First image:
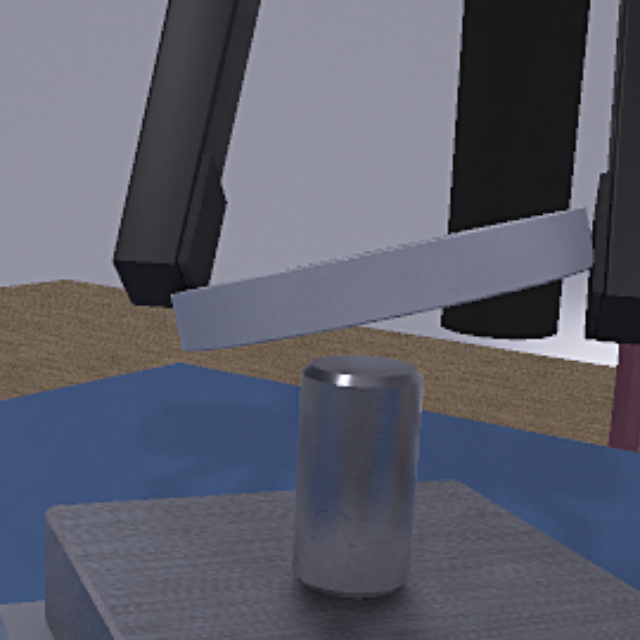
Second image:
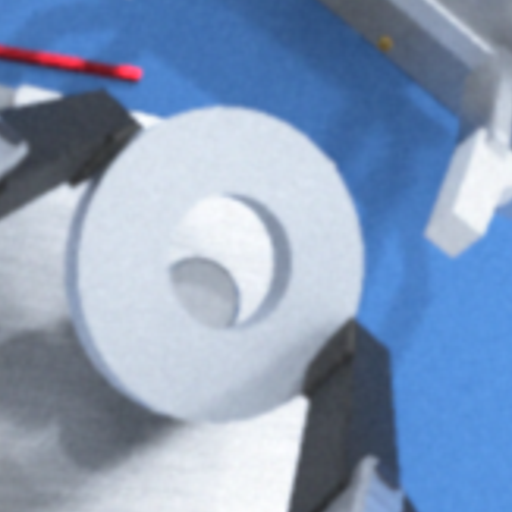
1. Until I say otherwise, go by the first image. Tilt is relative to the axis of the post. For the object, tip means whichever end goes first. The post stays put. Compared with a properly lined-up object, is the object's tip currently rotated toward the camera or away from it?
The tip is rotated 5.8° toward the camera.
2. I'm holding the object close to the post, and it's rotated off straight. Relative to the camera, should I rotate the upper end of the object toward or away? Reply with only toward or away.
toward
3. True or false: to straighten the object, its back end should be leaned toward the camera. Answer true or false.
true
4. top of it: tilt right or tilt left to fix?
right
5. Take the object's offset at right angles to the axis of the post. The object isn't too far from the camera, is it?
No, it isn't.
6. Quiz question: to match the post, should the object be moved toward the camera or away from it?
Away from it
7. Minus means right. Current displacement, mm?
-2.6 mm
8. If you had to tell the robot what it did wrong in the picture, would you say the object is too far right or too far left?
I'd say it's too far right.
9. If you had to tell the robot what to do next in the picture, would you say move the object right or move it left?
I'd say move it left.
